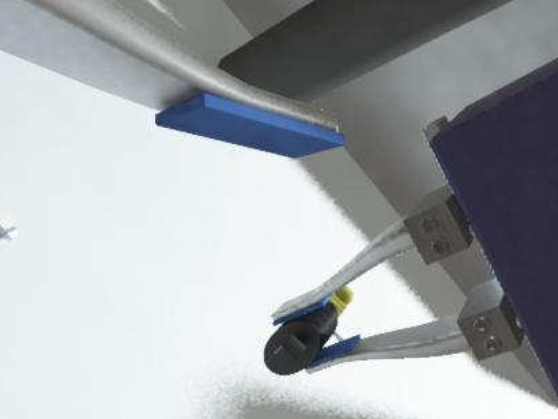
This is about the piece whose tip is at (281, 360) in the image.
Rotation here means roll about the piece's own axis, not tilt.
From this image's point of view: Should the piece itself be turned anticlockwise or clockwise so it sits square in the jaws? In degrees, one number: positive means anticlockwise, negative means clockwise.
-18
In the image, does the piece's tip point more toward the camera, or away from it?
toward
